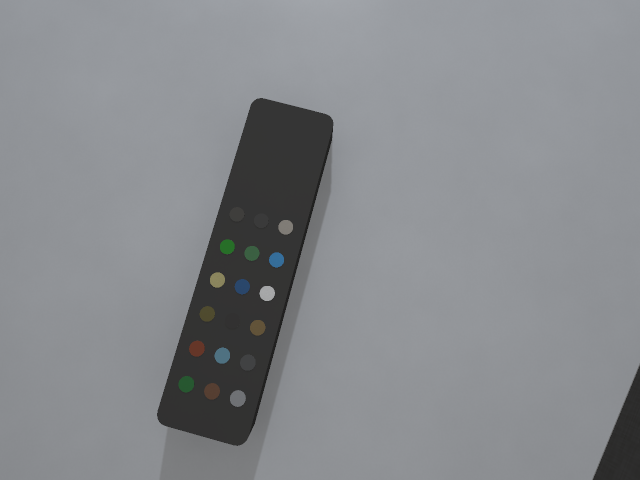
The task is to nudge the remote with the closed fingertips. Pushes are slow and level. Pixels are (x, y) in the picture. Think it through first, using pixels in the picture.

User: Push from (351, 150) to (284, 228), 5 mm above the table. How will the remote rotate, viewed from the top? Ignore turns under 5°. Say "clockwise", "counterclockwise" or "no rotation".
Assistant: Center of mass: (252, 262)
The line of the push goes through the center of mass.
The fingertip meets that side 65° from head-on, so it slides along it, and the force ends up right of the center of mass.
That turns it counterclockwise.
Answer: counterclockwise
